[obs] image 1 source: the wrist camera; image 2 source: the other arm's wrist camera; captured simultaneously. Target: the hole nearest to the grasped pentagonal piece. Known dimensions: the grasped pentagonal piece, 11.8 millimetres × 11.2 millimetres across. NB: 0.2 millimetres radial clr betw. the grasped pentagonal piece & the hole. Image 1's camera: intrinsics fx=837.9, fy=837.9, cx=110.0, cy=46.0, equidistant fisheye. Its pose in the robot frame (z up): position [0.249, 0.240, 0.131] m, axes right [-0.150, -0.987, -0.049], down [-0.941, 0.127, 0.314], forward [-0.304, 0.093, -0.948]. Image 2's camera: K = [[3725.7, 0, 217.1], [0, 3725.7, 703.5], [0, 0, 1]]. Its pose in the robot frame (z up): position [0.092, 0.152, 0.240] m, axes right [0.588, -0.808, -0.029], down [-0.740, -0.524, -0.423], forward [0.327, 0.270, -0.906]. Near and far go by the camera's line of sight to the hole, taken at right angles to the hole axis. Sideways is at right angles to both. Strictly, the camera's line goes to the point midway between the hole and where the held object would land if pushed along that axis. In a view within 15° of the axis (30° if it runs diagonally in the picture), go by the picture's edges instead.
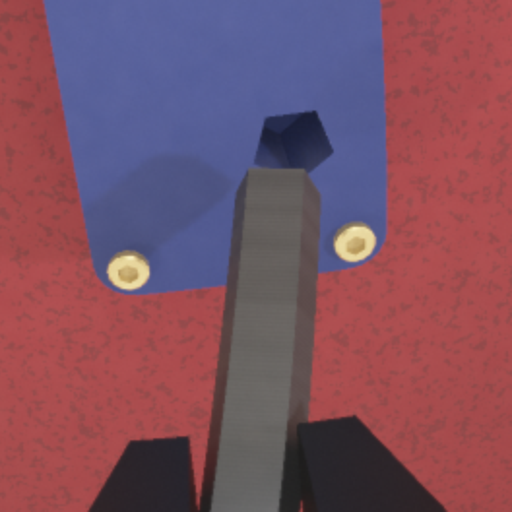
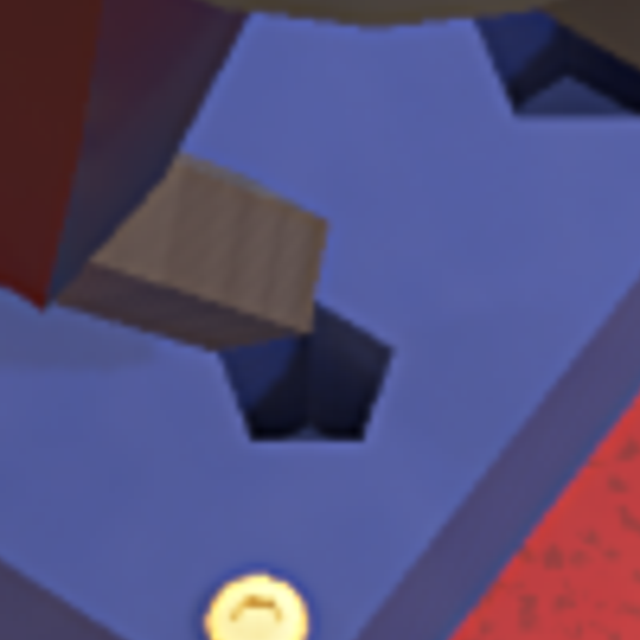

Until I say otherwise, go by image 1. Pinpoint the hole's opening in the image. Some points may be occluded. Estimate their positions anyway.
(293, 146)
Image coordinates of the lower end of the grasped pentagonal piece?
(277, 187)
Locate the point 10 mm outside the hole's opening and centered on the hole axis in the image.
(304, 177)
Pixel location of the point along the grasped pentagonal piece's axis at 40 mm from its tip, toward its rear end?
(250, 485)
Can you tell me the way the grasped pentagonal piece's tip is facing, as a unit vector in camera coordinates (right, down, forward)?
[0.16, -0.78, 0.61]
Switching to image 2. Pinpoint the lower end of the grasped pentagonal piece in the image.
(253, 267)
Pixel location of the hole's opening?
(306, 375)
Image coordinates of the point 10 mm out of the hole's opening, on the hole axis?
(305, 298)
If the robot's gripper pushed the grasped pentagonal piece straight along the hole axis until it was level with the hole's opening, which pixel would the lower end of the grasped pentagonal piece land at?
(256, 352)
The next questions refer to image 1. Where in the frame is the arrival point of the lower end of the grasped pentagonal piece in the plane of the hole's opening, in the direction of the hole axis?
(267, 152)
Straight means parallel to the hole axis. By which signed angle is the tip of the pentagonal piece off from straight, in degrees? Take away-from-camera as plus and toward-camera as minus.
-30°
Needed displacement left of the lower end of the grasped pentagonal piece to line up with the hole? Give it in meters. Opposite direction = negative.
-0.004
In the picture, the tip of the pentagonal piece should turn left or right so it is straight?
left
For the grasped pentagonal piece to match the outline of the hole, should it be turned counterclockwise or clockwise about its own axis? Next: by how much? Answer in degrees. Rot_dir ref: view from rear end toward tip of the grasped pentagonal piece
0 degrees
